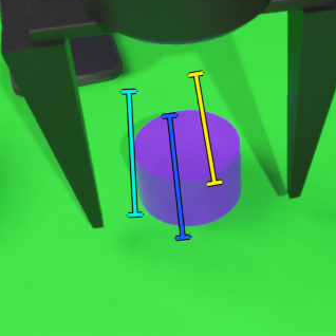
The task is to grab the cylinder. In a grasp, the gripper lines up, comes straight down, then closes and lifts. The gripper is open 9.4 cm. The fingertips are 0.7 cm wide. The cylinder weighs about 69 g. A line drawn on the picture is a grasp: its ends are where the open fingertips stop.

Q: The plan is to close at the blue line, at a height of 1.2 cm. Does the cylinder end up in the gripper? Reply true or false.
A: true
